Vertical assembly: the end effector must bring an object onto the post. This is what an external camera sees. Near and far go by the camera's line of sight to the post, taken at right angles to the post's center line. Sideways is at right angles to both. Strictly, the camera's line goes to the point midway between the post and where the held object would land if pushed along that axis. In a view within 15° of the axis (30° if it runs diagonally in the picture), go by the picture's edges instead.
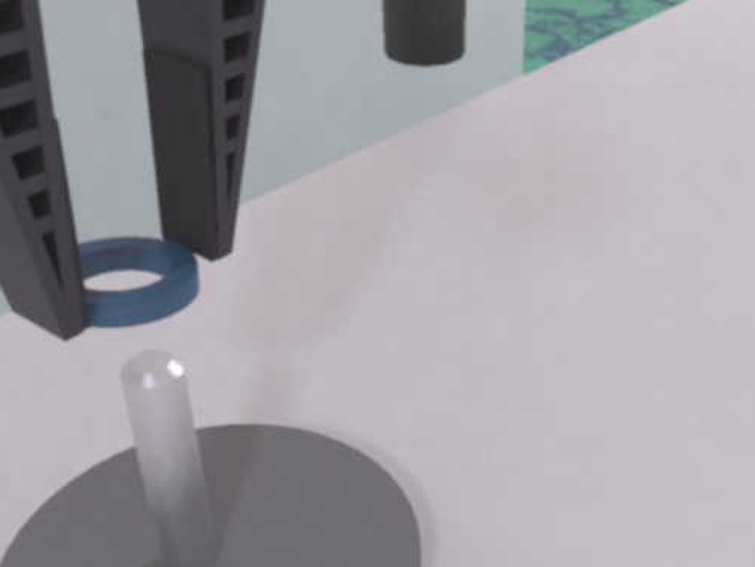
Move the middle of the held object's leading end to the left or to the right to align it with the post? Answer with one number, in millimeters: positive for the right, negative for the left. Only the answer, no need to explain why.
2
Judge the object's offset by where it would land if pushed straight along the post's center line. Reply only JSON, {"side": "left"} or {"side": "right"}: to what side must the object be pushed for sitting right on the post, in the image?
{"side": "right"}
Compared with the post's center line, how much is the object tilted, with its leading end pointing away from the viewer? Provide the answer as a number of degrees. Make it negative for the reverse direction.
-3
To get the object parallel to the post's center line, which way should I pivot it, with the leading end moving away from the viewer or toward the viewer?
Away
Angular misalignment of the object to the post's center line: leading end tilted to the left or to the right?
Left
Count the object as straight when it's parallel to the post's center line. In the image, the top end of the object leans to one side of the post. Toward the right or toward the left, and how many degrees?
Toward the right, 4°
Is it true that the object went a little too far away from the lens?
No
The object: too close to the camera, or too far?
Too close
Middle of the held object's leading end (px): [122, 292]
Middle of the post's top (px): [150, 361]
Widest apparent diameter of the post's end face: 45 px
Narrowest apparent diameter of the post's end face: 23 px
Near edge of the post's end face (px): [152, 373]
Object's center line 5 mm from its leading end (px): [119, 268]
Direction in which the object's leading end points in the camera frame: [-0.07, 0.87, 0.49]
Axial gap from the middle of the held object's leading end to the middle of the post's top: 19 mm
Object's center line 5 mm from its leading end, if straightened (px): [117, 269]
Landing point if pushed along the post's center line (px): [139, 372]
